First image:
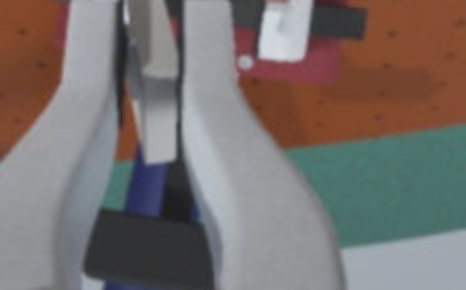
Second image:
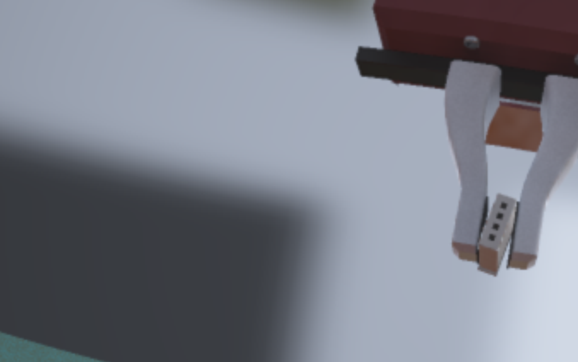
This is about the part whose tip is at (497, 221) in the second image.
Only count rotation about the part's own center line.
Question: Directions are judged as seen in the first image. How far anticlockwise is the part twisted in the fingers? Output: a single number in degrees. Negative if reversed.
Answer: 11
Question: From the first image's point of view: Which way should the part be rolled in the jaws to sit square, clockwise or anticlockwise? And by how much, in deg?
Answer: 11° clockwise
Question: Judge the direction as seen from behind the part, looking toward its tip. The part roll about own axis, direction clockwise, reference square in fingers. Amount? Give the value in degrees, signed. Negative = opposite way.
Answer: -11
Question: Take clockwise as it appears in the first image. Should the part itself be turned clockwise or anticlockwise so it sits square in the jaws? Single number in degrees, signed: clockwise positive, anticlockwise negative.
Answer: 11
